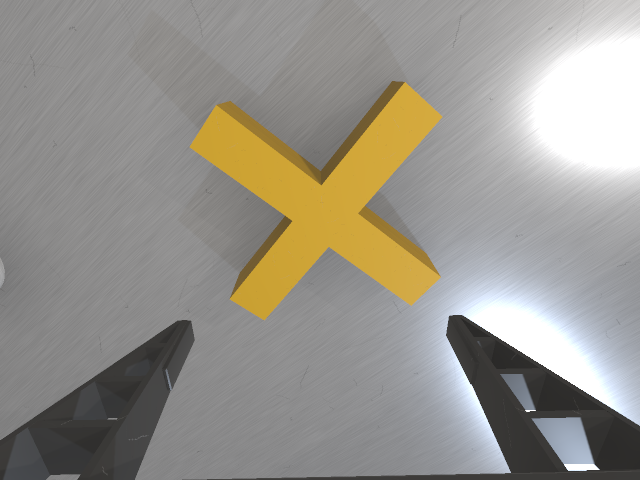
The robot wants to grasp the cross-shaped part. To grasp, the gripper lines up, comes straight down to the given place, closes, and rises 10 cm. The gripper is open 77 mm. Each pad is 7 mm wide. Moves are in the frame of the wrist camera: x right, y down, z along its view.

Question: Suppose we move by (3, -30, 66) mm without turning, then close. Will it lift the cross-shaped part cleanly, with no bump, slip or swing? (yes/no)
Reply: no

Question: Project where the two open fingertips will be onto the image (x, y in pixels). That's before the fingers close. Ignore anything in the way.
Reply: (245, 234) and (405, 231)
